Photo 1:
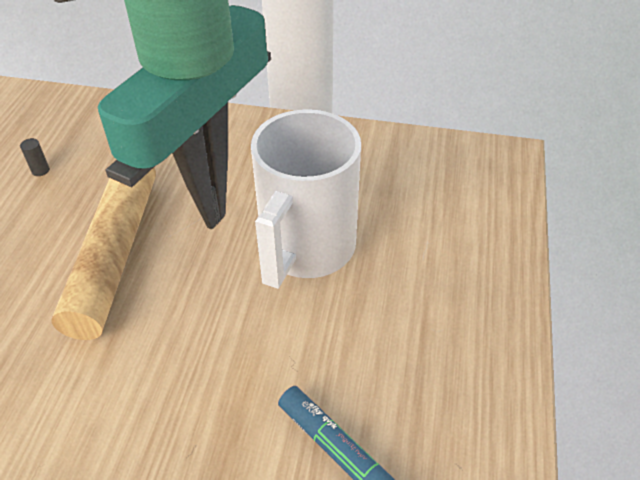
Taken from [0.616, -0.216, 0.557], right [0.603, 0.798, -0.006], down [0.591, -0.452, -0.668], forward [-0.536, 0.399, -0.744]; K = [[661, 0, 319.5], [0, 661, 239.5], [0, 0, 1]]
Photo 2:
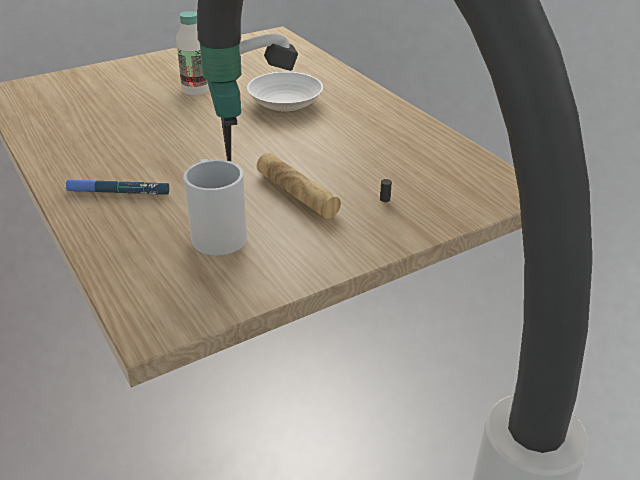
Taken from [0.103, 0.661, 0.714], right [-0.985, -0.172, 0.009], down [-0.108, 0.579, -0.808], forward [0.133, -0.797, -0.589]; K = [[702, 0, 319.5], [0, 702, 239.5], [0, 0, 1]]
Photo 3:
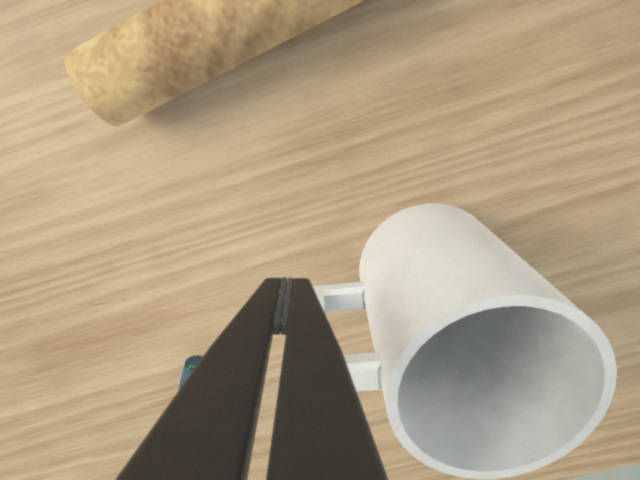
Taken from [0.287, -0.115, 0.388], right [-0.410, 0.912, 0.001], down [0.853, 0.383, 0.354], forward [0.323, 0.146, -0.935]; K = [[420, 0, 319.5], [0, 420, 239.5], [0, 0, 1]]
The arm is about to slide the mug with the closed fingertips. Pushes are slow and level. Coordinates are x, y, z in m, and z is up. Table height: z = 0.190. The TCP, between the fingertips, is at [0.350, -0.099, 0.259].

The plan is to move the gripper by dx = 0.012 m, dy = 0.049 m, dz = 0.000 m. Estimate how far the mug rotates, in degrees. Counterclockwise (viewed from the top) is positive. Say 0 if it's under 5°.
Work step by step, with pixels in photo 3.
The push goes from [287, 282] to [398, 357].
In photo 3, it goes mostly right.
The center of mass is at [435, 310]. Projected to the push's height, it's at [454, 349].
The push's line passes below the center of mass.
Pushing right, below the center of mass, turns it counterclockwise.
Answer: 16
